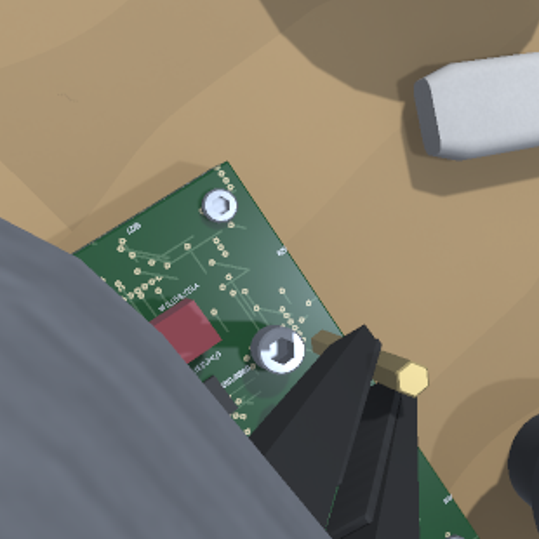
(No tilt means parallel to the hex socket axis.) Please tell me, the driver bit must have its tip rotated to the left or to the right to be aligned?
To the left.
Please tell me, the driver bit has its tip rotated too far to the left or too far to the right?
Too far to the right.
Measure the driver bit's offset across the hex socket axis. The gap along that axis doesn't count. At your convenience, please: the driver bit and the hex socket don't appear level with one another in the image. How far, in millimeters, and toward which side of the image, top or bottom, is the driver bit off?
Toward the top, 2.1 mm
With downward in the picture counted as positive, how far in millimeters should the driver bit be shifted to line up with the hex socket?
+2.1 mm
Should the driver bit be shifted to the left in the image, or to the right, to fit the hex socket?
It should be shifted to the left.
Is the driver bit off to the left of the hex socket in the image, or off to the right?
It's off to the right.
